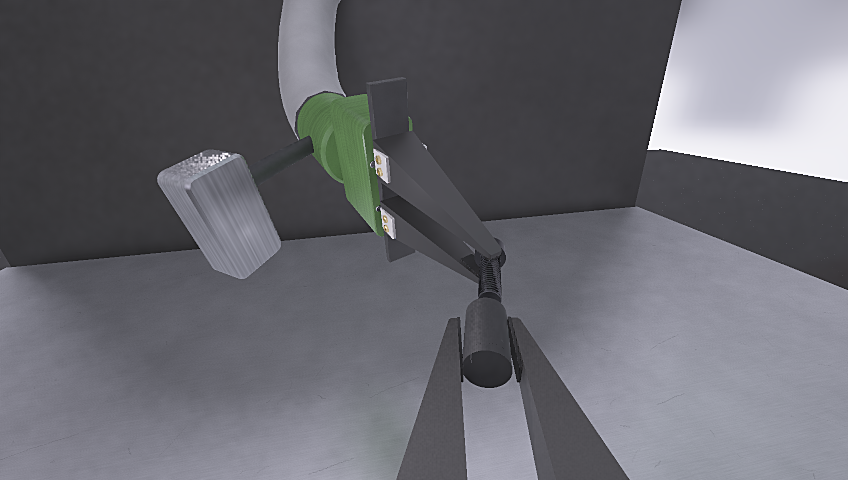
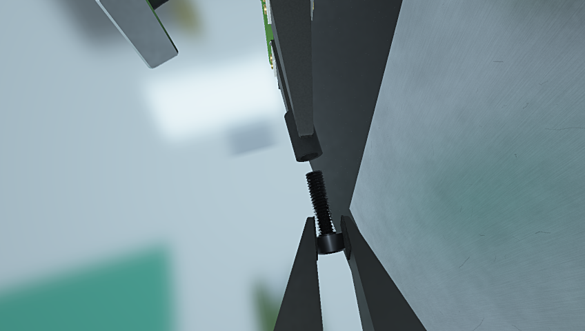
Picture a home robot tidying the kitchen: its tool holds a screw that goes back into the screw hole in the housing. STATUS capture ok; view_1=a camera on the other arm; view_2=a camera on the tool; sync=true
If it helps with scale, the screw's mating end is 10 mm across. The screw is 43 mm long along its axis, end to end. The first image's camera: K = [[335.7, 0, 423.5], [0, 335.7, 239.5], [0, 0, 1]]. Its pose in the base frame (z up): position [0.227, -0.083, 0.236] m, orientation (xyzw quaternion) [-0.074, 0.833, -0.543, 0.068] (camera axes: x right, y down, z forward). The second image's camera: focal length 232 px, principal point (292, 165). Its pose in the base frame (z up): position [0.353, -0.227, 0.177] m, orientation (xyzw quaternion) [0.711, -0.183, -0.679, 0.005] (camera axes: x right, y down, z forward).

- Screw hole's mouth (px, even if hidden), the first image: (485, 314)
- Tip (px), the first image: (489, 300)
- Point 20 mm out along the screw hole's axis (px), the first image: (485, 286)
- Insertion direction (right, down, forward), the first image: [-0.16, 0.41, -0.90]
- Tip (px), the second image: (313, 172)
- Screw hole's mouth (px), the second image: (309, 156)
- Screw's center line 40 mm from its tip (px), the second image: (330, 246)
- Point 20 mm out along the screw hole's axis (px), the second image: (319, 190)
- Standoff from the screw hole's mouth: 9.4 mm
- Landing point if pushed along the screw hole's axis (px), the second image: (309, 157)
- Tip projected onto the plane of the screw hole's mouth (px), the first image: (490, 314)

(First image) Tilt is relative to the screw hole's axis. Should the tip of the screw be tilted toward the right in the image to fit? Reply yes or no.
yes

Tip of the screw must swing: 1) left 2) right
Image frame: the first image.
2

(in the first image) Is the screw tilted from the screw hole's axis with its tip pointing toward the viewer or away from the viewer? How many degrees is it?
Away, 4°
